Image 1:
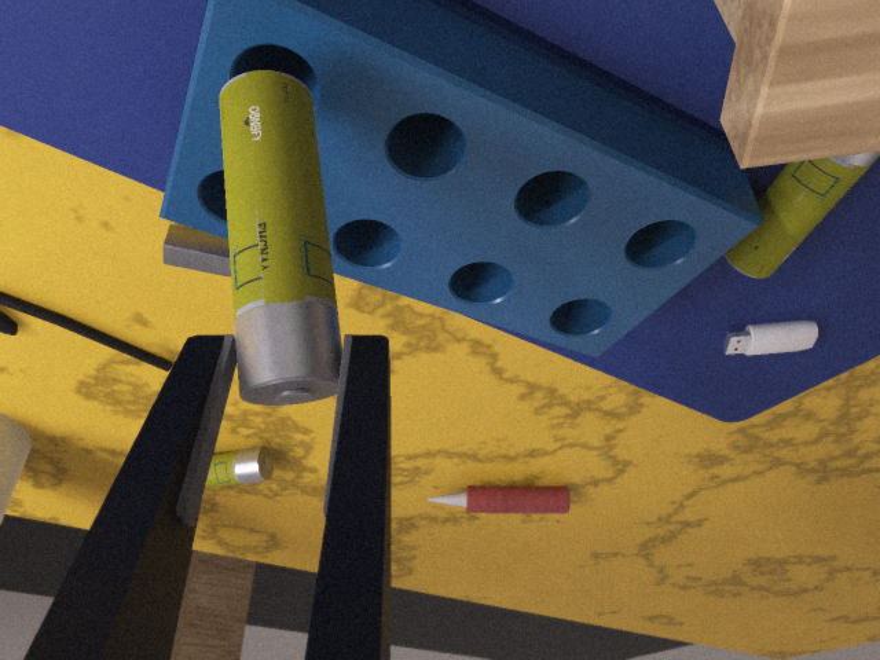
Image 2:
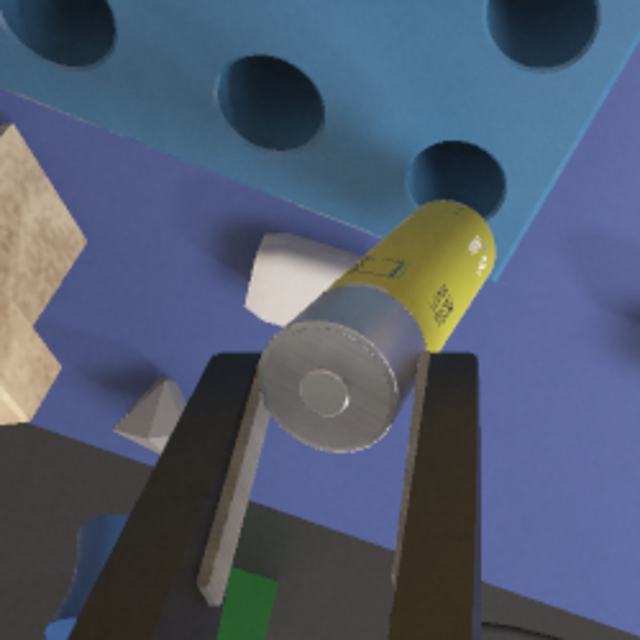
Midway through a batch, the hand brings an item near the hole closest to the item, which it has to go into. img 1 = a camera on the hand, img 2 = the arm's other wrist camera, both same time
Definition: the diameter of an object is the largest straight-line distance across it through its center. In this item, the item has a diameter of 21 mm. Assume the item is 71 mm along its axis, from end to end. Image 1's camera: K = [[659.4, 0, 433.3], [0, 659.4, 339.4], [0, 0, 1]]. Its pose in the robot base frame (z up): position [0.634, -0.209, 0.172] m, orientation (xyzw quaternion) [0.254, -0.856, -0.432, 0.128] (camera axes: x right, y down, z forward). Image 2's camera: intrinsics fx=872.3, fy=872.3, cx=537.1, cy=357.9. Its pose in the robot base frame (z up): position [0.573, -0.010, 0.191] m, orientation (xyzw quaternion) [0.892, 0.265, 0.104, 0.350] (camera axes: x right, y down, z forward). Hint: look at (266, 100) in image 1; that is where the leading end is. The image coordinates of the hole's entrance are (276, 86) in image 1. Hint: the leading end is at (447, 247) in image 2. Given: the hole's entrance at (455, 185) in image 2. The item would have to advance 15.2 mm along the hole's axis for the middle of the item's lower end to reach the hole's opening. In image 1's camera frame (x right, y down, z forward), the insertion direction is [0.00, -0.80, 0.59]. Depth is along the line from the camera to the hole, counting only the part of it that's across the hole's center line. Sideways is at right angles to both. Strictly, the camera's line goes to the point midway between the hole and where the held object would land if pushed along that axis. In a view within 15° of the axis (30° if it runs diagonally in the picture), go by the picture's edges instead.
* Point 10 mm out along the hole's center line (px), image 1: (270, 110)
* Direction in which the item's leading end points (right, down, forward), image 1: [-0.15, -0.94, 0.30]
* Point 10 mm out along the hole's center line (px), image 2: (452, 210)
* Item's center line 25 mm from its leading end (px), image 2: (415, 286)
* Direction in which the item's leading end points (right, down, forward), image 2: [0.15, -0.40, 0.90]
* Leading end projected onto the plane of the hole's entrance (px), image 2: (452, 208)
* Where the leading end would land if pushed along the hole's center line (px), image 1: (275, 64)
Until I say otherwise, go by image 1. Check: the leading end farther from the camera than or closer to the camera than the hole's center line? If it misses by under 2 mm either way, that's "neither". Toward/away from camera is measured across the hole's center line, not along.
Closer
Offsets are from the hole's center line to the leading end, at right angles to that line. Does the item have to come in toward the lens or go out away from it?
out
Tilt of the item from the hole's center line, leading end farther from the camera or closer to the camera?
Closer
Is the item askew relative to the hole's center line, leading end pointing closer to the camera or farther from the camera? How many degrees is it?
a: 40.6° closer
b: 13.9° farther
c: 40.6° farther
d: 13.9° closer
d
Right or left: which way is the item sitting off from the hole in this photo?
left
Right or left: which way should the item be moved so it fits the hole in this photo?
right
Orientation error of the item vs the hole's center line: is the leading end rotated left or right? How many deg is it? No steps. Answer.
15.4° left
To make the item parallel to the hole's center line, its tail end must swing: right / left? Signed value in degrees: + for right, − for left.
-15.4
